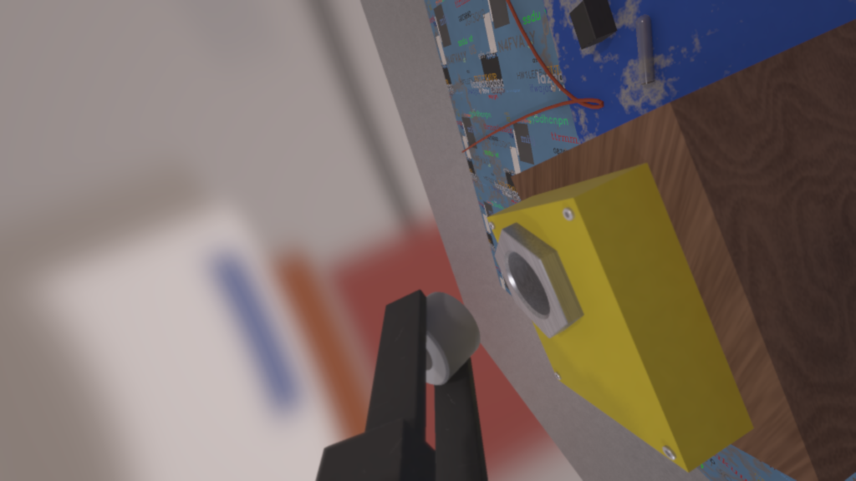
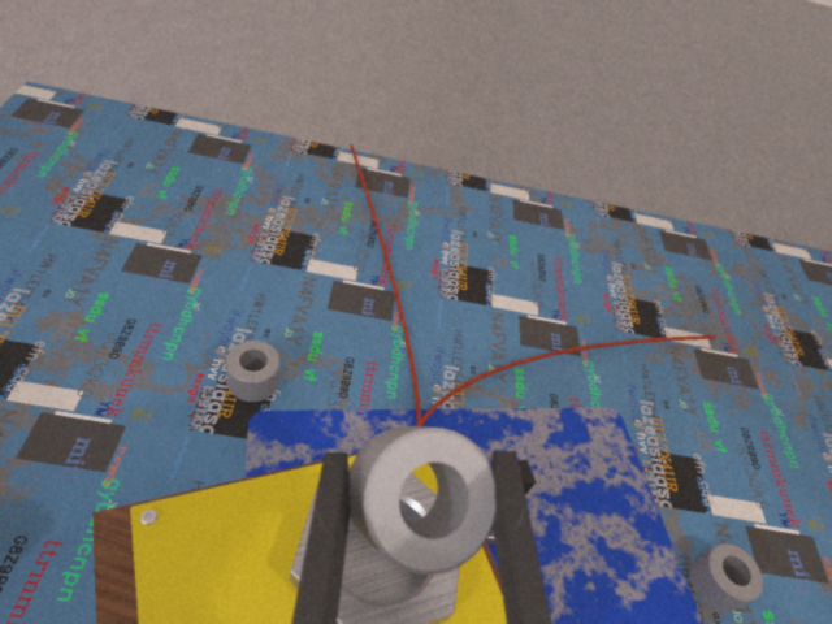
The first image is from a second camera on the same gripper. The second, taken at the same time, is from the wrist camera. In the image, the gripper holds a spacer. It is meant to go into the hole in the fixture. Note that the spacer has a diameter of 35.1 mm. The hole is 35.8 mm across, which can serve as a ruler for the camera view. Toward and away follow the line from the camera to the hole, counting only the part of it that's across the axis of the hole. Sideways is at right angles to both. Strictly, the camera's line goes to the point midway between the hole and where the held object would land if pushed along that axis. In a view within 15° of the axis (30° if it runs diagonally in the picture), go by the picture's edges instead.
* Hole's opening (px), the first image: (525, 284)
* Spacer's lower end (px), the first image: (450, 323)
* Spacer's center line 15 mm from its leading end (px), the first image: (430, 340)
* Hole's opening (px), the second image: (383, 544)
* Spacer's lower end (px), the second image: (406, 488)
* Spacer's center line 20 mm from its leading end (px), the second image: (429, 497)
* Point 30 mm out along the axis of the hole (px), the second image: (398, 508)
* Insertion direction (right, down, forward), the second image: [-0.19, 0.64, 0.74]
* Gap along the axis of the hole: 43.5 mm
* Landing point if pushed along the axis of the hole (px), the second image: (383, 544)
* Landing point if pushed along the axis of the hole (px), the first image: (525, 284)

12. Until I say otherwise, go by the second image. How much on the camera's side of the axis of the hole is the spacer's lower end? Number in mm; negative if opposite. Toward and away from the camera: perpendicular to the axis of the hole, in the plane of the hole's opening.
0.0

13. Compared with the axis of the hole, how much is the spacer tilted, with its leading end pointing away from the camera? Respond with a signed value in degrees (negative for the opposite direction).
+26

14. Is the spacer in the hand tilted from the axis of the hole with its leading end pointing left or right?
Left
